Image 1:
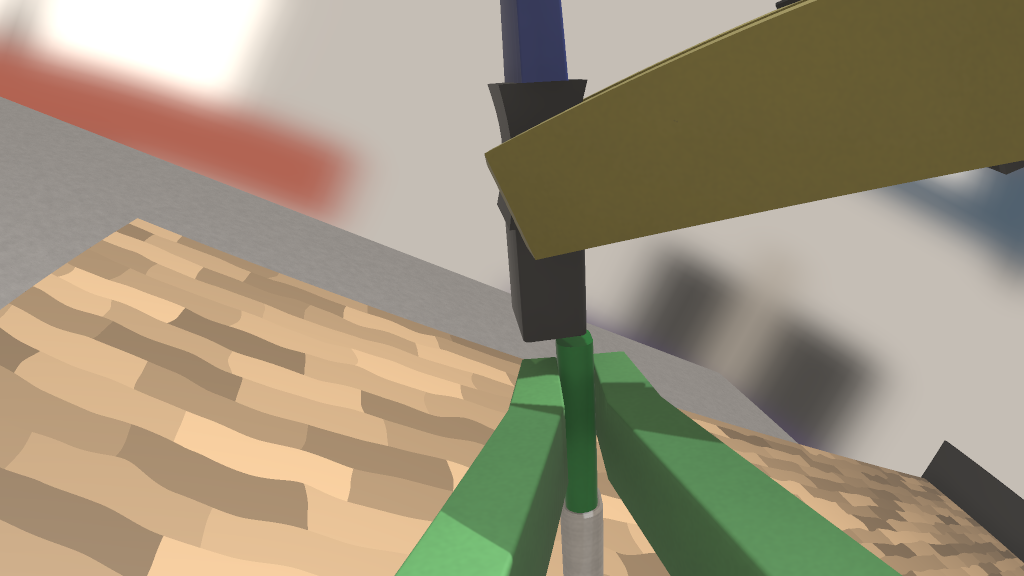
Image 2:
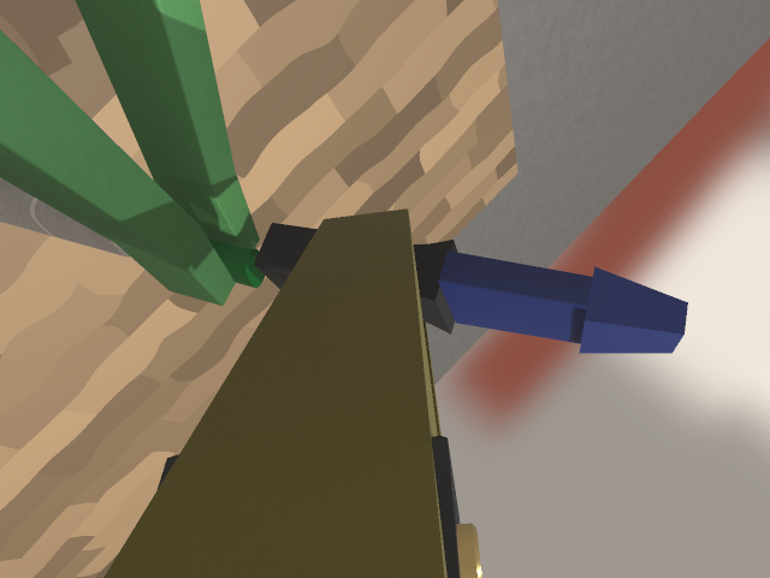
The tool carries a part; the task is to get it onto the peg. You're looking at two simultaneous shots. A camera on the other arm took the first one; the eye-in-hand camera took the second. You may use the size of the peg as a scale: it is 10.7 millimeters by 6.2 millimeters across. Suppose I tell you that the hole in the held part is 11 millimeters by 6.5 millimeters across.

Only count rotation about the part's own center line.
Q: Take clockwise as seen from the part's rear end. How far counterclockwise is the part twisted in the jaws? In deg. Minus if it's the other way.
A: 19

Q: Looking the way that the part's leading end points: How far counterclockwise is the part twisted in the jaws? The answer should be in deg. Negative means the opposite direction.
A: 19
